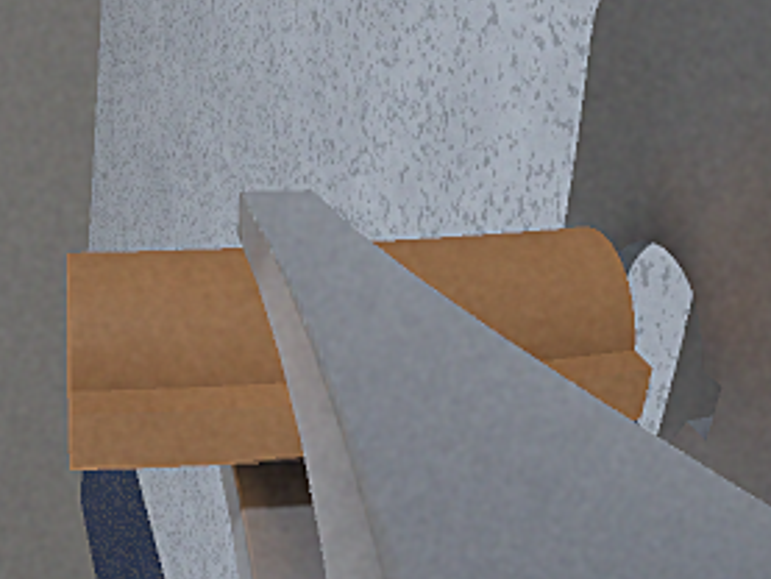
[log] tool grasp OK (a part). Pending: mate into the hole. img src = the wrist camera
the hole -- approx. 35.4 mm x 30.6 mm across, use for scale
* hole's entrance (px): (642, 346)
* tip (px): (587, 328)
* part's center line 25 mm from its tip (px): (433, 343)
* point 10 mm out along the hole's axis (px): (585, 352)
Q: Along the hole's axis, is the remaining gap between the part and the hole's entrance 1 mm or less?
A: no
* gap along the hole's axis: 6.1 mm
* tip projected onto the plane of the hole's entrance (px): (621, 324)
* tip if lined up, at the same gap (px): (608, 350)
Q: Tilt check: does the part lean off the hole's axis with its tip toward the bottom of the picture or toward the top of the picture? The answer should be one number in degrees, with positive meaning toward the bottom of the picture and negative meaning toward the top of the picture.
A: 0
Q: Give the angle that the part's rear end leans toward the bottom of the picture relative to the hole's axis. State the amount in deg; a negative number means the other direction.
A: 0
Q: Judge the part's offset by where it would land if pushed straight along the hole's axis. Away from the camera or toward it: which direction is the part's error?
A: Away from the camera.
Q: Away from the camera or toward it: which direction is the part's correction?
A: Toward the camera.
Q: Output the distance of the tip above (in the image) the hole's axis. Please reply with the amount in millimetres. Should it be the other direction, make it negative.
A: 3.5
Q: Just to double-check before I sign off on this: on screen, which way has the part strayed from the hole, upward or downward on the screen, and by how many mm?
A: Upward, 3.5 mm
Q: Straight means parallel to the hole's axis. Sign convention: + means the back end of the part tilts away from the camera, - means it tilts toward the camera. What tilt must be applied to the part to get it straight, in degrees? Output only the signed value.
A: -3
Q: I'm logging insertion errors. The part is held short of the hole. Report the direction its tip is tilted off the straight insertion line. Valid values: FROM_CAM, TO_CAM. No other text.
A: TO_CAM
